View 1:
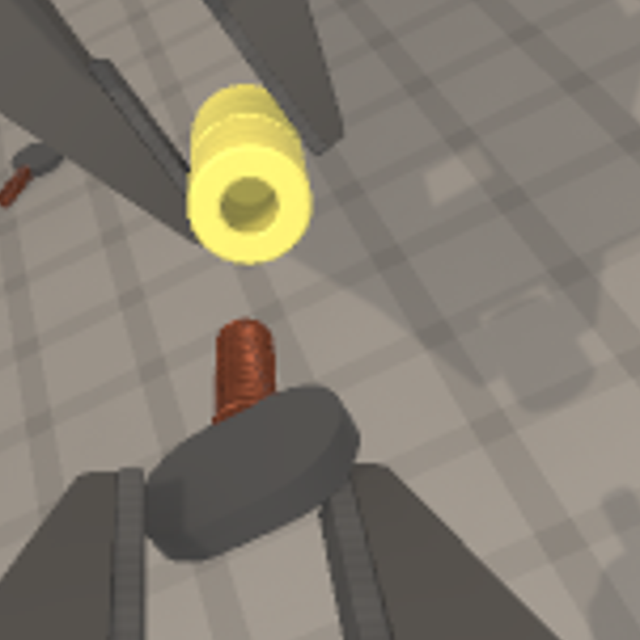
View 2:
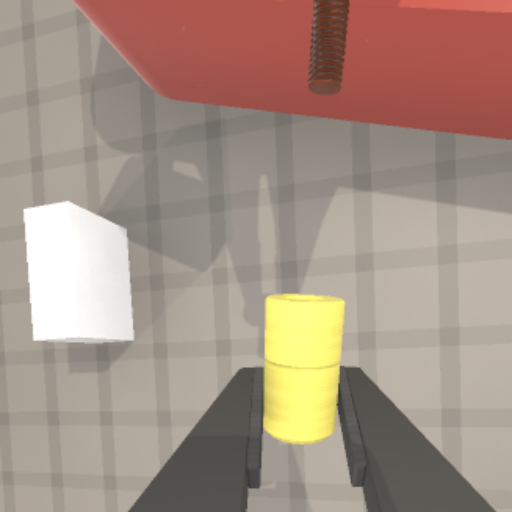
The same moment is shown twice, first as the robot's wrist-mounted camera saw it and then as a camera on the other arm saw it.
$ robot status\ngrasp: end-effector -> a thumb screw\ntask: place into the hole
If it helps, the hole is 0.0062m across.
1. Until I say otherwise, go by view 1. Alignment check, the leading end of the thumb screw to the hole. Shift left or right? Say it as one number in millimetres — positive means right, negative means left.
+1
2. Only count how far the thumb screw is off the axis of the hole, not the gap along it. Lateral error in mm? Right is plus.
-1 mm
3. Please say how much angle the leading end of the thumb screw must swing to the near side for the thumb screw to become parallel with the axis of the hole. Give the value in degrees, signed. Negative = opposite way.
-1
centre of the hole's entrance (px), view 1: [250, 208]
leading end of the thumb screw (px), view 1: [245, 343]
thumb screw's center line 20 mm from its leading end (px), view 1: [245, 486]
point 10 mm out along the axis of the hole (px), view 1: [252, 245]
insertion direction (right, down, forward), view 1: [-0.02, -0.58, 0.81]
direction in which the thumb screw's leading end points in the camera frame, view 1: [0.00, -0.61, 0.80]
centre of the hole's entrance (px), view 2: [305, 297]
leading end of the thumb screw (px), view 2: [324, 89]
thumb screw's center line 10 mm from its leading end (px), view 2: [331, 3]
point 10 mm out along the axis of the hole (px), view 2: [308, 233]
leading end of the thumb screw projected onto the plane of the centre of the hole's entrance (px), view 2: [312, 298]
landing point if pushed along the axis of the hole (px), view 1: [238, 211]
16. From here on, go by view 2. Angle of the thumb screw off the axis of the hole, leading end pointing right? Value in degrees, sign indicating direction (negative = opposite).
-2
